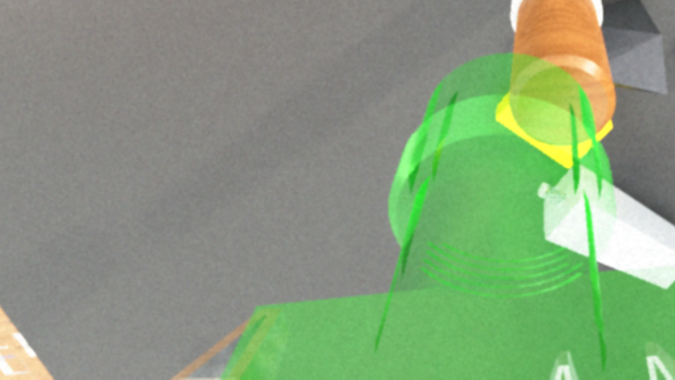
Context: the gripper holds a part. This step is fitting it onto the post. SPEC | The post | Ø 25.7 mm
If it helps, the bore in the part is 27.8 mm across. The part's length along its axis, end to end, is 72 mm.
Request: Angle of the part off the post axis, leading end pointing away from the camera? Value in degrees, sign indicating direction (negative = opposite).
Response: -1
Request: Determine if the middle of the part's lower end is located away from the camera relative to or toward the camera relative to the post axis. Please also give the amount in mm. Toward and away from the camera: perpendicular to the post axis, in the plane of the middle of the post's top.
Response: Toward, 5 mm
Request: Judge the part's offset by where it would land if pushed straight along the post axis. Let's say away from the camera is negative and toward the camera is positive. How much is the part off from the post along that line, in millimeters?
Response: +5 mm
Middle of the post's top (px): (562, 106)
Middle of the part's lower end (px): (510, 126)
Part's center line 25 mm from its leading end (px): (503, 208)
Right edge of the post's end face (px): (608, 106)
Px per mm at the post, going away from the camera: 3.6
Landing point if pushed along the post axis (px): (513, 89)
